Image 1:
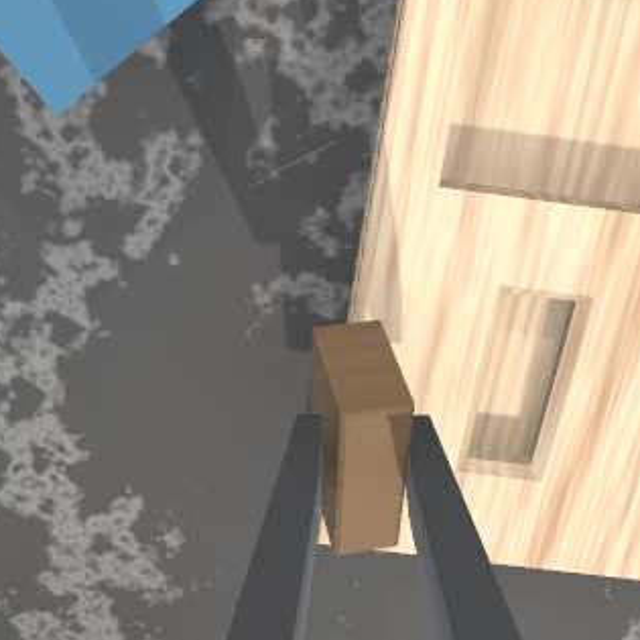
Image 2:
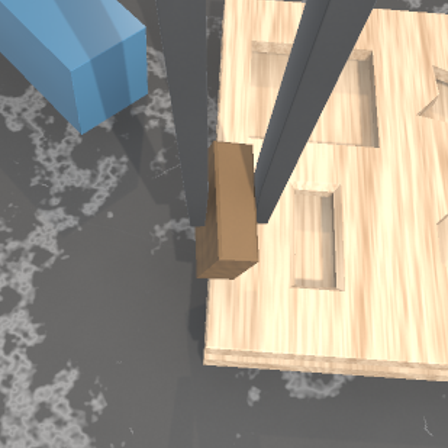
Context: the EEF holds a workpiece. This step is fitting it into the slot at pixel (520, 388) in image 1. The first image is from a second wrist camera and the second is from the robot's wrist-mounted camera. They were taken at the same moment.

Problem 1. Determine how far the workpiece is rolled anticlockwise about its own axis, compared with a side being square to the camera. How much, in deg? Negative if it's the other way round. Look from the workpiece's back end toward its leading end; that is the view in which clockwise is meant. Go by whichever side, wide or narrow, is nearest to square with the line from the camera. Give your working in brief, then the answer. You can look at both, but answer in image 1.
Across its leading end, its midline runs from (314, 398) to (368, 391)
Square to the camera, that would run from (315, 403) to (368, 386)
So it's rolled about 15° clockwise
Final answer: -15

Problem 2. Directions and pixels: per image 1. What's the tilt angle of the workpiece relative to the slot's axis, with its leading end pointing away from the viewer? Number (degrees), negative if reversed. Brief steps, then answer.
Leading end at (341, 394)
20 mm back along its center line: (370, 482)
If it were straight, that would be at (342, 460)
The difference has a component of 30.6 px away from the viewer
At about 5.5 px/mm, that's 30.6 / 5.5 = 5.6 mm
Its back end leans asin(5.6 / 20) = 16° that way, so its leading end points toward the viewer
Final answer: -16

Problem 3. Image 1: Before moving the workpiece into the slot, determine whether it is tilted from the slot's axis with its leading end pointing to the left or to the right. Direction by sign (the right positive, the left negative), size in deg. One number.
-10

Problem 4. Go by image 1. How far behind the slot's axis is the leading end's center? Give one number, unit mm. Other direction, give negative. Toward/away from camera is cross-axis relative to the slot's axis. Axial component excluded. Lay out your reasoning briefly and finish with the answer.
Image 1: leading end at (341, 394), slot at (520, 388)
Image 2: leading end at (212, 225), slot at (316, 233)
Let g be the gap along the axis, d the offset away from image 1's camera, and s the offset to the right in image 1
s ≈ -30.5 mm
In image 1 it looks -8.6 mm out along the axis: 0.52 g + 0.84 d + 0.15 s = -8.6
In image 2 it looks -8.2 mm out along the axis: 0.56 g - 0.65 d + 0.52 s = -8.2
Solving: g = 4.7 mm, d = -7.7 mm
Final answer: -7.7

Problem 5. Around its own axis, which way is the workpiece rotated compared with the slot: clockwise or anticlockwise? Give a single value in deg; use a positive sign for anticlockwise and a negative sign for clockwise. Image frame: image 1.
+8

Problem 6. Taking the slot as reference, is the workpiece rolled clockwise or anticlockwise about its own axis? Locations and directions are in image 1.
Anticlockwise

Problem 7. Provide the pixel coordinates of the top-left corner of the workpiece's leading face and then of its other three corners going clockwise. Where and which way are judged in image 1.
(316, 327), (374, 321), (364, 453), (313, 460)

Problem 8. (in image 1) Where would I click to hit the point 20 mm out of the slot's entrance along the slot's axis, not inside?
(543, 451)

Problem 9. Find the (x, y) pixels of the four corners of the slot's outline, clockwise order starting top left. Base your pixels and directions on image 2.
(295, 185), (334, 188), (338, 284), (296, 281)

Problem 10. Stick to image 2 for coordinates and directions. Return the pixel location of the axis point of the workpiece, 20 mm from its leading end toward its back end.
(235, 201)

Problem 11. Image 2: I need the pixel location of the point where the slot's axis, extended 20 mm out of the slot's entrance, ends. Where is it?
(331, 194)

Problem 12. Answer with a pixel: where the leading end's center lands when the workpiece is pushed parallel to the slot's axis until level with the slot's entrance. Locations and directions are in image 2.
(211, 234)

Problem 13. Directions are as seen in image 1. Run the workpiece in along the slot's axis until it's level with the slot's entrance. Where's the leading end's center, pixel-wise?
(341, 381)

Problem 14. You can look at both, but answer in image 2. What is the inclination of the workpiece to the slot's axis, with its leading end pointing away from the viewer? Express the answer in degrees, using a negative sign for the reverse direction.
+9

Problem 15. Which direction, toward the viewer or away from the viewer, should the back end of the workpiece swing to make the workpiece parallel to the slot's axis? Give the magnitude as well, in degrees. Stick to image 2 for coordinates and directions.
Away, 9°

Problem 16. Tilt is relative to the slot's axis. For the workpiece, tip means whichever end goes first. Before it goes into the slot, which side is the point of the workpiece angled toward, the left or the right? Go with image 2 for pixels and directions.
It's angled toward the left.

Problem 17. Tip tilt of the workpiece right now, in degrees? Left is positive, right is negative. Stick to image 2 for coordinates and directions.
+17°
